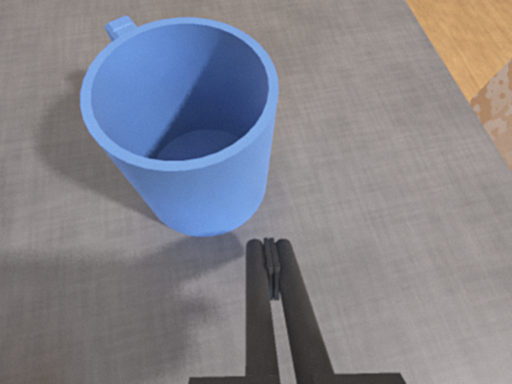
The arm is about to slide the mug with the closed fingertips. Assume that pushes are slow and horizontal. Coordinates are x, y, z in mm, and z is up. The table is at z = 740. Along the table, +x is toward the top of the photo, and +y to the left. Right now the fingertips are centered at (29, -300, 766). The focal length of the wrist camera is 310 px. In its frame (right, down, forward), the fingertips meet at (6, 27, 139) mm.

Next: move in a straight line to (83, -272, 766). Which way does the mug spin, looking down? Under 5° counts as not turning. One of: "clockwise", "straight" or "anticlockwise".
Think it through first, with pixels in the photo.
The push goes from (268, 251) to (212, 146).
In the photo, it goes mostly up.
The center of mass is at (191, 140). Projected to the push's height, it's at (194, 147).
The push's line passes right of the center of mass.
Pushing up, right of the center of mass, turns it counterclockwise.
Answer: anticlockwise

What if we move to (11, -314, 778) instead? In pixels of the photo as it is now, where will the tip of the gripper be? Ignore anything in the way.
(306, 289)

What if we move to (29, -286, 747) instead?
(239, 259)
